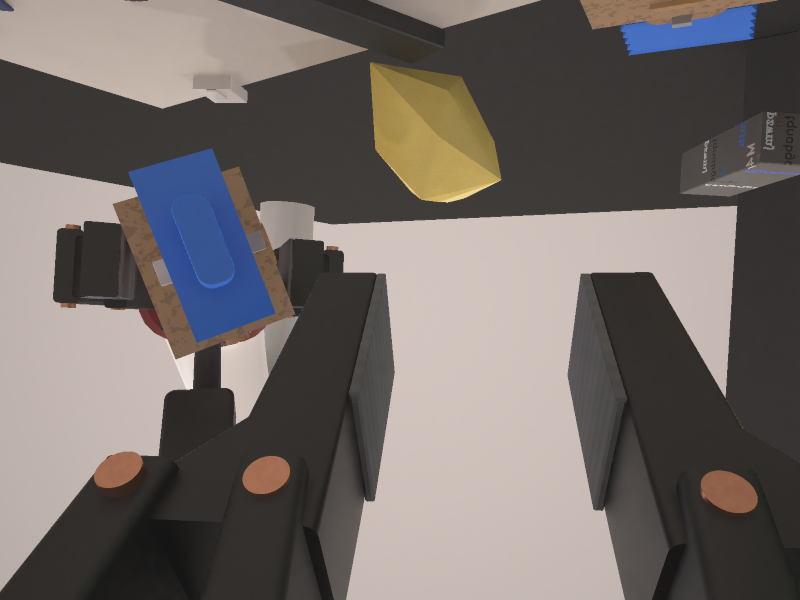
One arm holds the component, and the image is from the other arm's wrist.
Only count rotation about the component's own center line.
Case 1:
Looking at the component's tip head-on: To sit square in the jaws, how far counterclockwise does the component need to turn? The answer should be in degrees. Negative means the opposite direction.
-24
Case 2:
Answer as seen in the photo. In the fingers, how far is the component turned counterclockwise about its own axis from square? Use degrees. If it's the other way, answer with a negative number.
24
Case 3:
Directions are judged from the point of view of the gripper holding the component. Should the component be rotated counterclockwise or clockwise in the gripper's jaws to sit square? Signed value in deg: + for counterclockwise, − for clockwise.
24
